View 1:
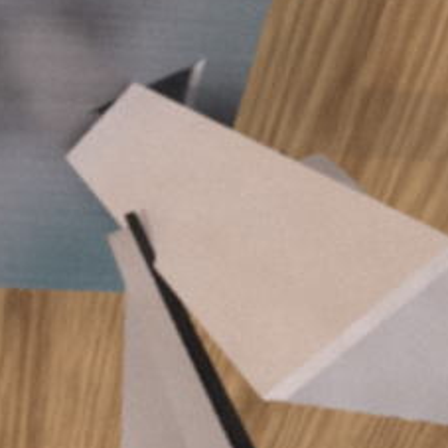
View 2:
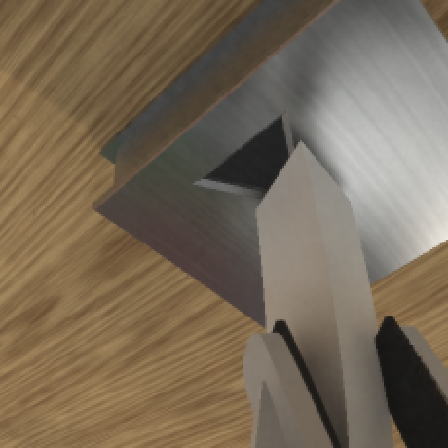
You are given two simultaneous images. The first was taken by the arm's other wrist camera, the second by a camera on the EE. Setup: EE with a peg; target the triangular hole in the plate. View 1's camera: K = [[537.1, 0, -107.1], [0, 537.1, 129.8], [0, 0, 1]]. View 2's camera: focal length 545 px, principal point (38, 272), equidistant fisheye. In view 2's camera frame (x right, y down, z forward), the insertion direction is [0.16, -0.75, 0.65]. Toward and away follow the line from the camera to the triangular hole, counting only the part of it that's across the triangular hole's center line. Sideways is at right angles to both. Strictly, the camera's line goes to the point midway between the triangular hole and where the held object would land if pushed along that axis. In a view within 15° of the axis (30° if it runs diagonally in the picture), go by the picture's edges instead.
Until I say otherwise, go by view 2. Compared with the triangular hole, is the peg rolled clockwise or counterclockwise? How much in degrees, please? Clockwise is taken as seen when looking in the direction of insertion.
Counterclockwise, 26 degrees

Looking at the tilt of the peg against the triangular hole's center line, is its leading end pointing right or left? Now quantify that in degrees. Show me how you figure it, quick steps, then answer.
Leading end at (302, 182)
30 mm back along its center line: (326, 329)
If it were straight, that would be at (335, 317)
The difference has a component of 10.1 px left
At about 6.7 px/mm, that's 10.1 / 6.7 = 1.5 mm
Its back end leans asin(1.5 / 30) = 3° that way, so its leading end points right
Answer: Right, 3 degrees

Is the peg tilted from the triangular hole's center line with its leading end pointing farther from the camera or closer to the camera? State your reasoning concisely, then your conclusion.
Leading end at (302, 182)
30 mm back along its center line: (326, 329)
If it were straight, that would be at (335, 317)
The difference has a component of 10.3 px farther from the camera
At about 3.98 px/mm, that's 10.3 / 3.98 = 2.6 mm
Its back end leans asin(2.6 / 30) = 5° that way, so its leading end points closer to the camera
Answer: Closer

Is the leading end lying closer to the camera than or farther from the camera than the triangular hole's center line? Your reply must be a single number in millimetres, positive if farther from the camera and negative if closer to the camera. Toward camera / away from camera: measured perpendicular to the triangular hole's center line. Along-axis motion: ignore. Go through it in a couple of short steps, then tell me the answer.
View 2: leading end at (302, 182), triangular hole at (261, 169)
View 1: leading end at (118, 136), triangular hole at (155, 115)
Let g be the gap along the axis, d the offset away from view 2's camera, and s the offset to the right in view 2
s ≈ 6.6 mm
In view 2 it looks 3.6 mm out along the axis: 0.62 g + 0.78 d - 0.04 s = 3.6
In view 1 it looks -2.4 mm out along the axis: 0.53 g - 0.84 d + 0.06 s = -2.4
Solving: g = 1.1 mm, d = 4.0 mm
Answer: +4.0
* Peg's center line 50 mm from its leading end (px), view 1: (300, 281)
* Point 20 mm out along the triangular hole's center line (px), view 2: (278, 251)
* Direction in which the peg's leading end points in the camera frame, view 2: [0.17, -0.81, 0.57]
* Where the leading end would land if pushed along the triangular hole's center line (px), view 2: (300, 178)
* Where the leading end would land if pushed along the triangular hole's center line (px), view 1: (116, 134)

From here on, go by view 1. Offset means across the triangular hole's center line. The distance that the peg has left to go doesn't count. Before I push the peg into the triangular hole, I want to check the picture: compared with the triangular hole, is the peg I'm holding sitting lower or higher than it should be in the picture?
lower

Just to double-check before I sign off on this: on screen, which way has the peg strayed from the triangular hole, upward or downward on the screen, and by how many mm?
Downward, 7.1 mm
